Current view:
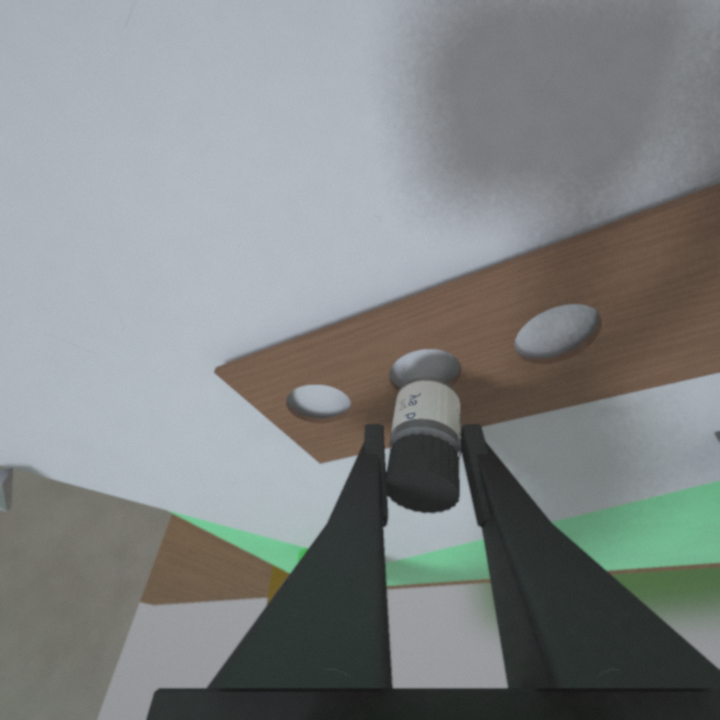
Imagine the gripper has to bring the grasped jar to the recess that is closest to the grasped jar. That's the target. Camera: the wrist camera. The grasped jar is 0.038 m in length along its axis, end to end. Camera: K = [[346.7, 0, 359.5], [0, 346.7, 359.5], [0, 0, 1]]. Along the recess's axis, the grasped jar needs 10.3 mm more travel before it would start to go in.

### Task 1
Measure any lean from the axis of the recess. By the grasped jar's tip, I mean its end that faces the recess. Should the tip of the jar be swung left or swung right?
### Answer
It should be swung left.
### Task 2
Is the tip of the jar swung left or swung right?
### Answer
It's swung right.
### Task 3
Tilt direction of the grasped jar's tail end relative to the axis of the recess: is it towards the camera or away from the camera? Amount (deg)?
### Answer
towards, 11°
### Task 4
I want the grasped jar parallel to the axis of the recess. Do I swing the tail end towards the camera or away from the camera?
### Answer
away
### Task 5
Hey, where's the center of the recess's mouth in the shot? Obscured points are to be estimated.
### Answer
[424, 374]
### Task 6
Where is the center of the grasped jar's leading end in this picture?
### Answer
[428, 396]
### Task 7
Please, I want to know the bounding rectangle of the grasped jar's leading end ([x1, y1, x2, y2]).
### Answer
[403, 378, 453, 413]
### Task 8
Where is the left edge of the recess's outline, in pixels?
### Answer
[389, 380]
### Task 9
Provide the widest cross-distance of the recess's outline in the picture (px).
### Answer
73 px
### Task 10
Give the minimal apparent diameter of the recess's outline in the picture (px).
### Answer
46 px
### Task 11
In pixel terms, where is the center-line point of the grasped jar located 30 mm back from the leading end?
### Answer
[422, 469]
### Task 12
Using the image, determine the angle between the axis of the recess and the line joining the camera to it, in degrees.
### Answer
50°
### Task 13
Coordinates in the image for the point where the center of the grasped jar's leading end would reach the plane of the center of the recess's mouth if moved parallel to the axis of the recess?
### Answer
[424, 374]
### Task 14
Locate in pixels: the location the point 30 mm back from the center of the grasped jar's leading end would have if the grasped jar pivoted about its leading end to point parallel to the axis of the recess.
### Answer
[442, 478]
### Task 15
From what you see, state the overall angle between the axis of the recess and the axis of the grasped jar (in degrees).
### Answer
14°
